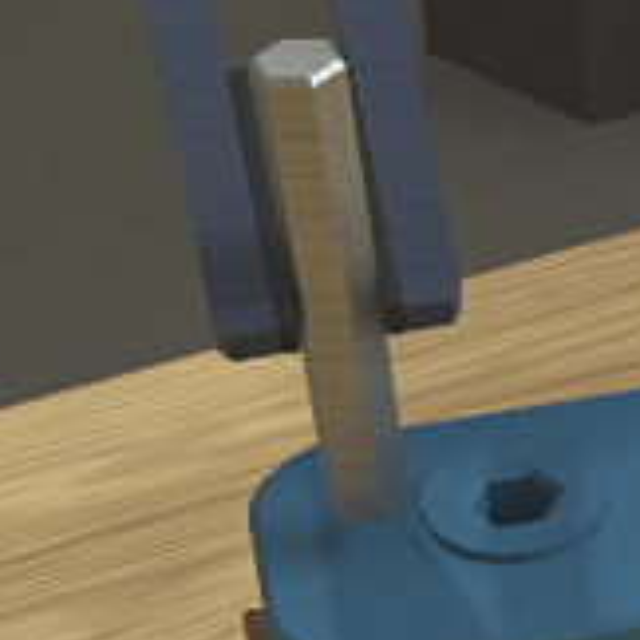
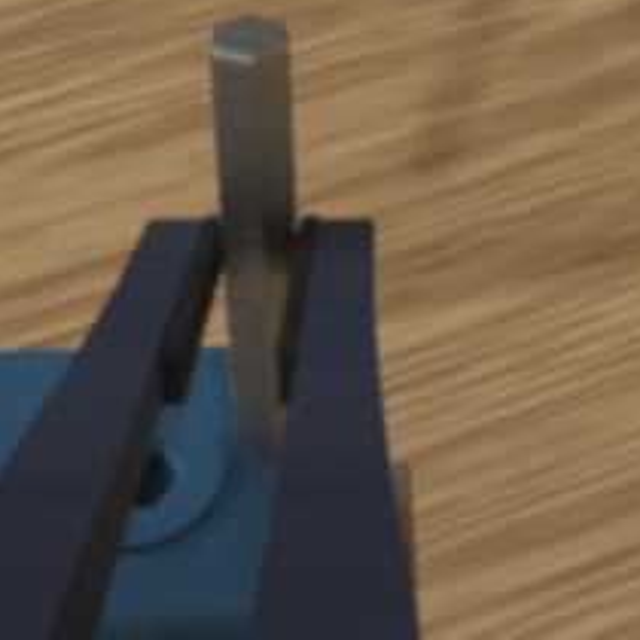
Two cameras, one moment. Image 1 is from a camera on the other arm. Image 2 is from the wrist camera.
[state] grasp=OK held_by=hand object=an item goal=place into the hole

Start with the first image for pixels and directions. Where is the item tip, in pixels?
(370, 503)
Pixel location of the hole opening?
(513, 495)
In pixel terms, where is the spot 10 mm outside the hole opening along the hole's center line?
(505, 401)
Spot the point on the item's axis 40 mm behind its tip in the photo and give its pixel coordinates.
(301, 89)
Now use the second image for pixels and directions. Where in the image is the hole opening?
(137, 473)
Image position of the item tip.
(270, 443)
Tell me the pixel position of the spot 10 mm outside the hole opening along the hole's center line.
(124, 392)
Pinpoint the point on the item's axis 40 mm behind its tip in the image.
(249, 63)
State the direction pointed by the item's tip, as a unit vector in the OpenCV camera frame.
[0.00, 0.88, 0.47]
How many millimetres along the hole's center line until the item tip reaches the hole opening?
2.4 mm
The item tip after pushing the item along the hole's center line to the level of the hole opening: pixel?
(272, 462)
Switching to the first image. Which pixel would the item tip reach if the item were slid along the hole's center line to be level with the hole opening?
(373, 526)
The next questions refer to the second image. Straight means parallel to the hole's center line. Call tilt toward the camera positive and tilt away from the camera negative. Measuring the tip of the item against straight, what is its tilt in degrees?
+2°
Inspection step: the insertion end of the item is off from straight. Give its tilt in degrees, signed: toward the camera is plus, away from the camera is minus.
2°
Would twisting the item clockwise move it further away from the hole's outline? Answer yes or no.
Yes
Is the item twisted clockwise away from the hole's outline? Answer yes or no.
Yes
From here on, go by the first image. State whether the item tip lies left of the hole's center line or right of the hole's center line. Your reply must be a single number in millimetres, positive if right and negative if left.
-11.7
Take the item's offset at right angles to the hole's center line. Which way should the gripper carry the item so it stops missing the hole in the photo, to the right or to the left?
It should carry it to the right.
